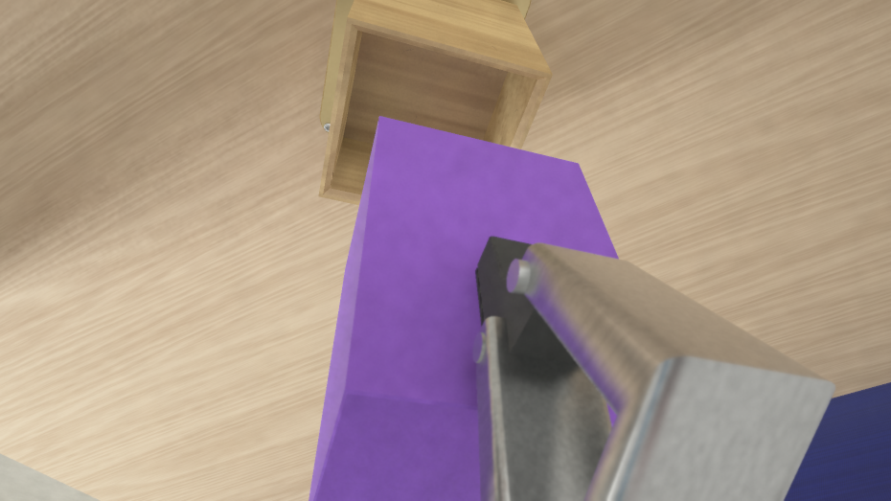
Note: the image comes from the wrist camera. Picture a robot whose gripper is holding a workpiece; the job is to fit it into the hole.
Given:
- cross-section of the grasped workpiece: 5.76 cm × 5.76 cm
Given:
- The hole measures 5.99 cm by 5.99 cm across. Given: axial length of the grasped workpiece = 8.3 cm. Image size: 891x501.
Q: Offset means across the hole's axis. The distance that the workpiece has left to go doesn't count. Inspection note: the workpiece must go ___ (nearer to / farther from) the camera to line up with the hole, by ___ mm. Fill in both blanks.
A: Nearer to, 8.9 mm
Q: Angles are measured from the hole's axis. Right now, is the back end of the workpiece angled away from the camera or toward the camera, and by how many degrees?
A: Away from the camera, 2 degrees
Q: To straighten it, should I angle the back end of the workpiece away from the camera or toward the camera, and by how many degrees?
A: Toward the camera, 2 degrees
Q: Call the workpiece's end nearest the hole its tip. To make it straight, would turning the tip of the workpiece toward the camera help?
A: No
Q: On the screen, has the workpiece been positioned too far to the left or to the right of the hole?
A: It has been positioned too far to the right.
